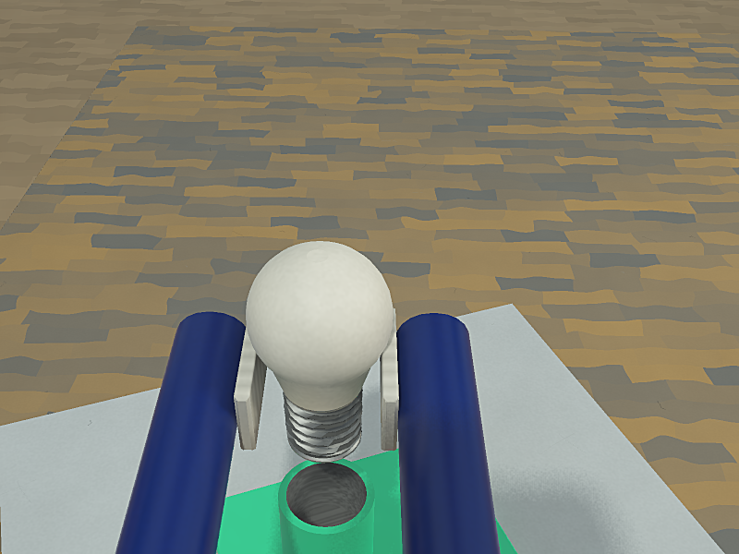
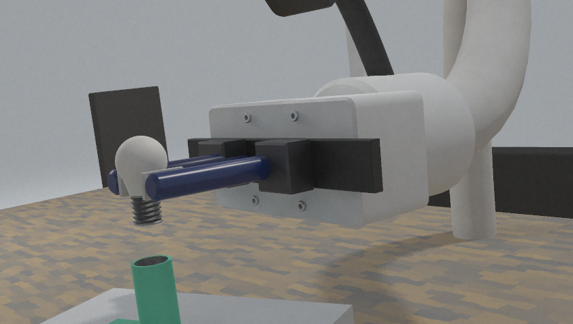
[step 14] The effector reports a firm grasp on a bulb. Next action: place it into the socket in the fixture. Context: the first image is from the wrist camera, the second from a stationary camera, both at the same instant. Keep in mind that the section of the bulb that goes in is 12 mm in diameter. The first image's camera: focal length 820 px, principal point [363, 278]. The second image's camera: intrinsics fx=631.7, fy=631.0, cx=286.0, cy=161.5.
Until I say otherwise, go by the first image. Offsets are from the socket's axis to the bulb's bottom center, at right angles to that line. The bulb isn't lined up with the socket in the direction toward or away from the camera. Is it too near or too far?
Too near
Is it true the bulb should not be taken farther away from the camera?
No
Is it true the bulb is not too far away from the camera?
Yes
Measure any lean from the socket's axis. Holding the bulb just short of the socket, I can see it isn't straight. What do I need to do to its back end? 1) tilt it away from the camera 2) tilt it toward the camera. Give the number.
1
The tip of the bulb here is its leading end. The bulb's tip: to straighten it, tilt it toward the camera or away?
Toward, by 2°.
